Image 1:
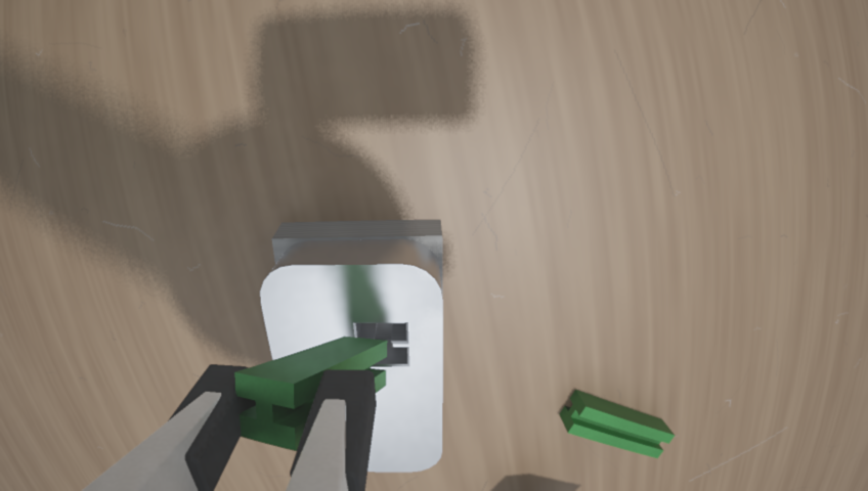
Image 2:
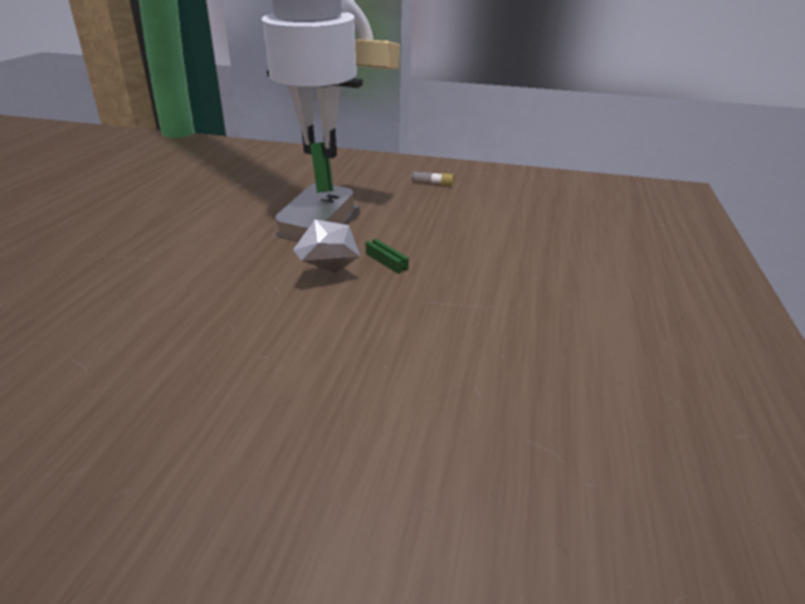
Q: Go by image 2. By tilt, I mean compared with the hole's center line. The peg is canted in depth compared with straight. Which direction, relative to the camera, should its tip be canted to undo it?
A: Away from the camera
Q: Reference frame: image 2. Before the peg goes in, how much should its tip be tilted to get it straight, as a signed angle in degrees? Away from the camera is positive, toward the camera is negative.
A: +28°
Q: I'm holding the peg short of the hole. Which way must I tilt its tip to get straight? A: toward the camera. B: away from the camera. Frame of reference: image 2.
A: B
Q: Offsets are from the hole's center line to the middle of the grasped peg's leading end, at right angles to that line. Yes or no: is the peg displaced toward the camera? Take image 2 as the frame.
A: No
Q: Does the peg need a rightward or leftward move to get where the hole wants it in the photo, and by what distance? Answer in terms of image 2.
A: Rightward, 3.9 mm
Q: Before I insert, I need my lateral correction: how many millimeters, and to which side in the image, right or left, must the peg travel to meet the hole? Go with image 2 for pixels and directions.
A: 3.9 mm, right
